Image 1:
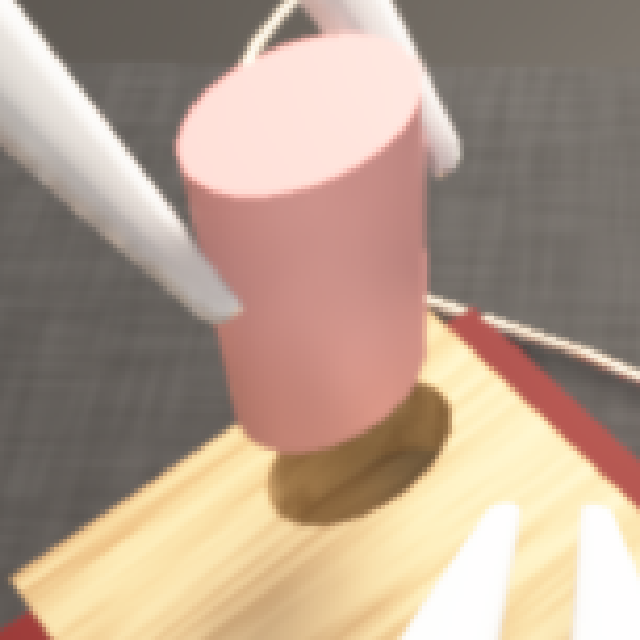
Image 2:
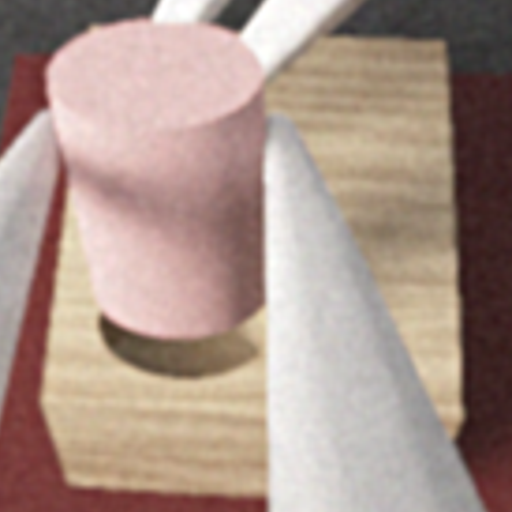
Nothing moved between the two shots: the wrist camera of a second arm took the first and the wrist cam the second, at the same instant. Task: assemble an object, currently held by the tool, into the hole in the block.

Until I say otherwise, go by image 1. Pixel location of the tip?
(333,376)

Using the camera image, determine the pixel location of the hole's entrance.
(361,450)

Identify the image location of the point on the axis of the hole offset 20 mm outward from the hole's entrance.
(338,371)

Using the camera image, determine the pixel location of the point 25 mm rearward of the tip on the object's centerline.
(321,268)

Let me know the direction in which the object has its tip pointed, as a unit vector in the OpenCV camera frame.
[-0.10, 0.59, 0.80]

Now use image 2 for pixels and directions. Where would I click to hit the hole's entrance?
(183,326)

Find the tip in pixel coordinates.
(183,286)

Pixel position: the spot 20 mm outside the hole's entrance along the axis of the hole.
(180,276)

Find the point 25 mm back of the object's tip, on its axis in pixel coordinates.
(171,198)

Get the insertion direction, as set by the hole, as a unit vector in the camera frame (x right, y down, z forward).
[0.00, 0.67, 0.75]

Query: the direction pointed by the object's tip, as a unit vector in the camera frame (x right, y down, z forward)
[0.05, 0.74, 0.67]

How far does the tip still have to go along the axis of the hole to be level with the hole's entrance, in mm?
18.3 mm

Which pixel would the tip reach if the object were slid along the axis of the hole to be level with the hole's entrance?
(186,331)

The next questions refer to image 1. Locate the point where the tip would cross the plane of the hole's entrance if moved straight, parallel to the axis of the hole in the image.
(354,447)

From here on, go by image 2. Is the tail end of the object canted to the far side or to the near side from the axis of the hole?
Far side

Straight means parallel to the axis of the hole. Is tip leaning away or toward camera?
toward

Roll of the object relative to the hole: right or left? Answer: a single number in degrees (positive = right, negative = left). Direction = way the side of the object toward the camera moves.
2

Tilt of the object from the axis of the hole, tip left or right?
Right
